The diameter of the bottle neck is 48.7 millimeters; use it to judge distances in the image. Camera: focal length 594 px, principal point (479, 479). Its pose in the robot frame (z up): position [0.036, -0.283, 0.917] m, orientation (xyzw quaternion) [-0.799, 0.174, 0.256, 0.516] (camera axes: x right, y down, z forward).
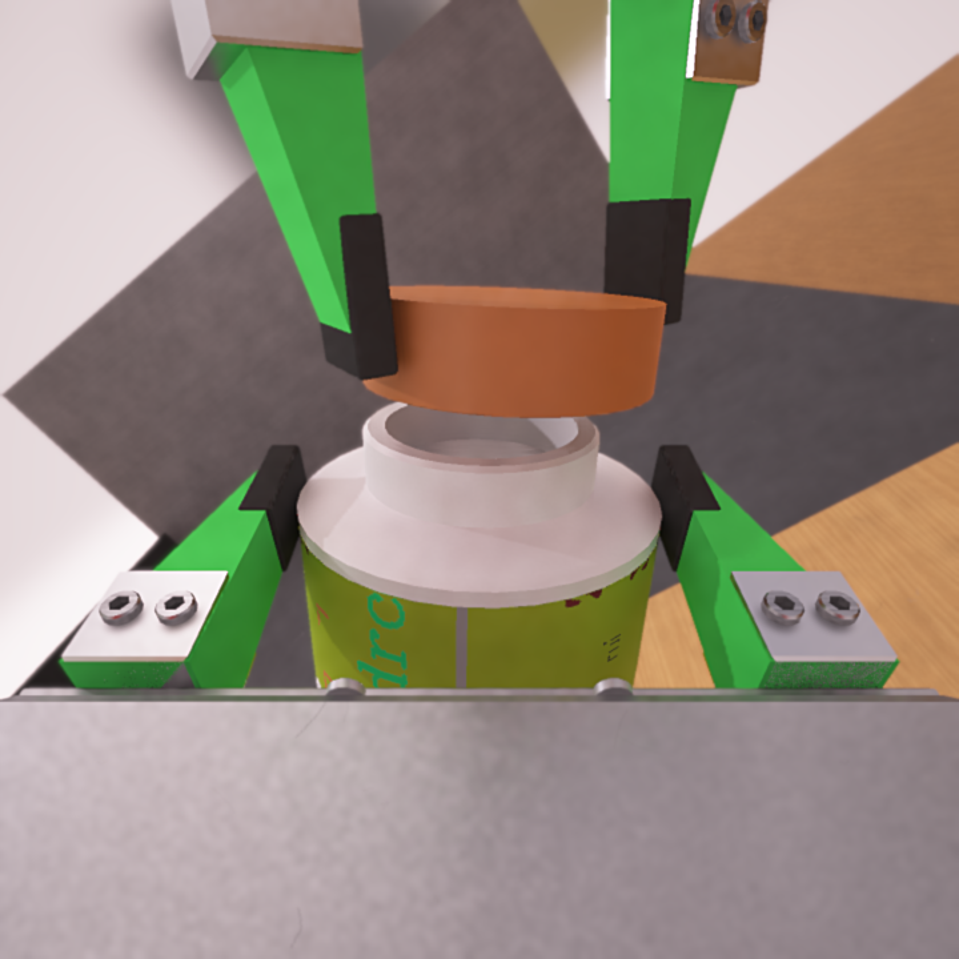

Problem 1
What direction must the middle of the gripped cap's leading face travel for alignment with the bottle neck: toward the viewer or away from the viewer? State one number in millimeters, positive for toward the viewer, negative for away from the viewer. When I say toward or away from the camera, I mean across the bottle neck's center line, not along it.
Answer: -7.2
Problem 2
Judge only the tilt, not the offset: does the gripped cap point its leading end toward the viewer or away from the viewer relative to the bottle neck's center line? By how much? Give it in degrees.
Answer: 3 degrees toward
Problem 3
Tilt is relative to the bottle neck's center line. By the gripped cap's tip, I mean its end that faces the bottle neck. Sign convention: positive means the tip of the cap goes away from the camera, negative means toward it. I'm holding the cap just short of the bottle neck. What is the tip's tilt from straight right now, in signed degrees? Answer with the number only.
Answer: -3
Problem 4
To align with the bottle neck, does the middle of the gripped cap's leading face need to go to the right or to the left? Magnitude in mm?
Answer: 4.7 mm left
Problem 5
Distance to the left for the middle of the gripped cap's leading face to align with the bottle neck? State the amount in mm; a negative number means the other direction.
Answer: 4.7
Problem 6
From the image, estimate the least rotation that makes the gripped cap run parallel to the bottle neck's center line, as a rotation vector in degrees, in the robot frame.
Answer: [3, -1, -2]
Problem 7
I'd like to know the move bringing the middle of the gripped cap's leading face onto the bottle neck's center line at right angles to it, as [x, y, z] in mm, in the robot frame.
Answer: [-3.5, 7.4, 2.7]
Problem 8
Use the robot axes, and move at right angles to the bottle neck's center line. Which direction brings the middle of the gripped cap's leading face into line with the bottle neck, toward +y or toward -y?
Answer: +y
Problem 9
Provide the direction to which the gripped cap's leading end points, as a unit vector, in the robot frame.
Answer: [-0.62, -0.06, -0.78]
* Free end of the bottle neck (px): (481, 422)
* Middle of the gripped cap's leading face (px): (506, 381)
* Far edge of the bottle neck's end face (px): (484, 392)
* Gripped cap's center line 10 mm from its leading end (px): (509, 327)
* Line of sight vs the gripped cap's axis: 79 degrees
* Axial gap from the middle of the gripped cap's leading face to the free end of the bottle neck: 10.7 mm
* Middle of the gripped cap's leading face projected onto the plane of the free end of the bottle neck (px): (504, 435)
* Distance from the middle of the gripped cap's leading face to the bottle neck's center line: 8.6 mm
